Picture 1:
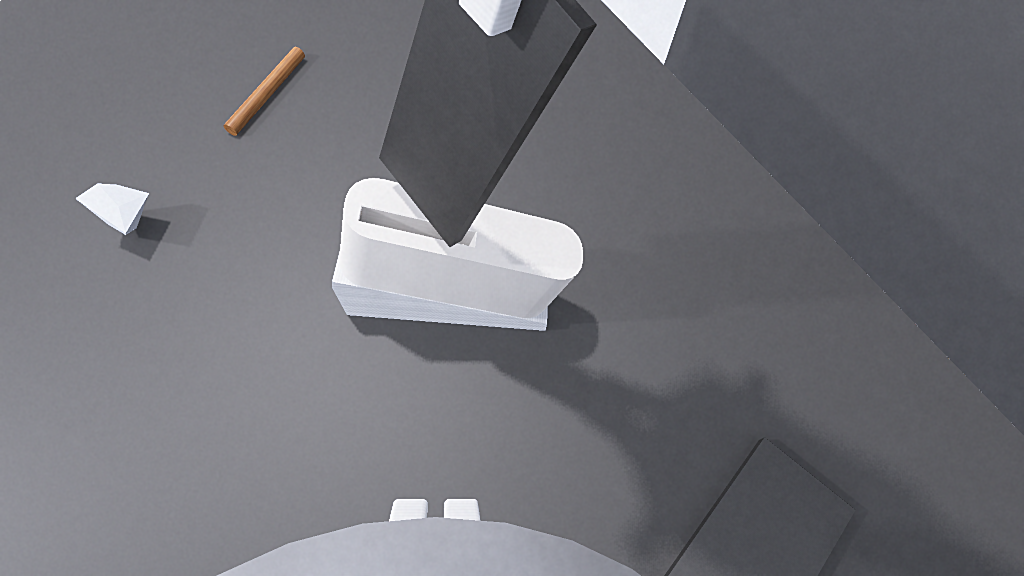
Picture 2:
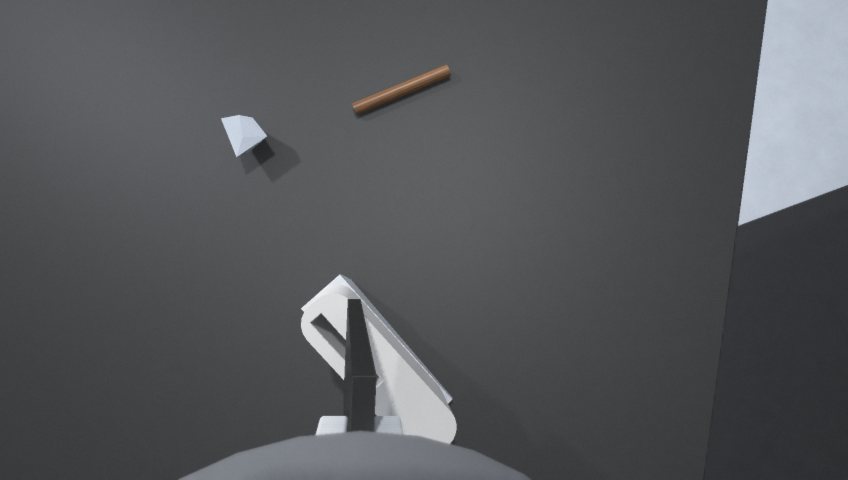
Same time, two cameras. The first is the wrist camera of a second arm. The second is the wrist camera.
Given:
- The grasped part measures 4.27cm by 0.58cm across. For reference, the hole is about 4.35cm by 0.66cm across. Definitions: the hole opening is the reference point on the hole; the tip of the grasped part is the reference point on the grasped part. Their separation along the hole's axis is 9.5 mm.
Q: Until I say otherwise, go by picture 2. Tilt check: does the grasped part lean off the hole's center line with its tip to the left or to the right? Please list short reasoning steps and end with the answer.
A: Tip at (352, 345)
50 mm back along its center line: (355, 387)
If it were straight, that would be at (347, 379)
The difference has a component of 7.4 px to the right
At about 2.94 px/mm, that's 7.4 / 2.94 = 2.5 mm
Its tail end leans asin(2.5 / 50) = 3° that way, so its tip points to the left
So: left
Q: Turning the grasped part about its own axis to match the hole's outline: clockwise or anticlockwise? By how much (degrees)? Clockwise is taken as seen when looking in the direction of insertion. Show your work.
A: Across its tip, its midline runs from (345, 345) to (358, 345)
Matched to the hole, that would run from (347, 350) to (357, 341)
So it's rolled about 44° clockwise
So: 44 deg anticlockwise
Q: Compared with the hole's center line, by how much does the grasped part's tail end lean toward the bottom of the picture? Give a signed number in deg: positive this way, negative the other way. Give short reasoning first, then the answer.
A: Tip at (352, 345)
50 mm back along its center line: (355, 387)
If it were straight, that would be at (347, 379)
The difference has a component of 8.0 px toward the bottom of the picture
At about 2.89 px/mm, that's 8.0 / 2.89 = 2.8 mm
Its tail end leans asin(2.8 / 50) = 3° that way, so its tip points toward the top of the picture
So: +3
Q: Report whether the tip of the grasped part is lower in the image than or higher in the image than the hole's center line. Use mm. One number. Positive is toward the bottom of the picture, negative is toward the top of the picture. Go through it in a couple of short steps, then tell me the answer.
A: Tip at (352, 345), hole at (347, 352)
Gap along the axis ≈ 9.5 mm
Pushed straight in, it lands at (352, 341)
Its miss has a component of 10.9 px toward the top of the picture
Scale that way ≈ 2.12 px/mm
Offset = 10.9 / 2.12 = 5.1 mm
So: -5.1
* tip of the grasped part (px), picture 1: (420, 199)
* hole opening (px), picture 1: (419, 226)
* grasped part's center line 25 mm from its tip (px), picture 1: (438, 158)
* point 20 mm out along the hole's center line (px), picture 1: (428, 196)
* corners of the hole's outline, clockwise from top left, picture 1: (362, 205), (475, 232), (474, 246), (358, 220)
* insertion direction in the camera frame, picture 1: [-0.30, 0.42, 0.85]
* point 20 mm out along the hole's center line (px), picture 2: (345, 363)
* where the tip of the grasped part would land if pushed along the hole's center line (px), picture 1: (415, 213)
